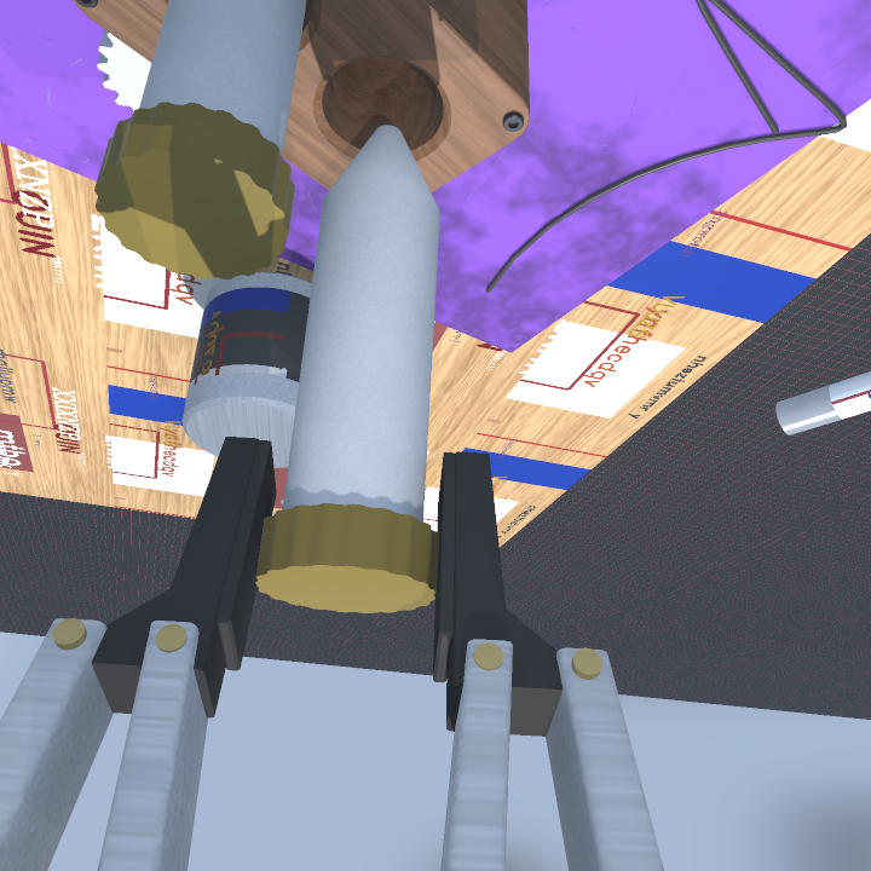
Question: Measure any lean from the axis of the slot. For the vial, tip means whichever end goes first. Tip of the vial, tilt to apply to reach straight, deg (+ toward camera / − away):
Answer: -2°

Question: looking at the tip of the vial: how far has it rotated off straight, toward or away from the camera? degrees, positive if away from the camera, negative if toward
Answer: -2°

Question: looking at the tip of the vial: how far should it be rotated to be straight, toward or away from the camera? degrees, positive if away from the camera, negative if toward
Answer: +2°

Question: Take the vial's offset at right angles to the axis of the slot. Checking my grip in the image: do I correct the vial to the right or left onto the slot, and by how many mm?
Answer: Left, 1.9 mm

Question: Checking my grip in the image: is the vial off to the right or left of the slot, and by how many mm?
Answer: Right, 1.9 mm

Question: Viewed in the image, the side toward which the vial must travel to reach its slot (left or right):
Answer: Left
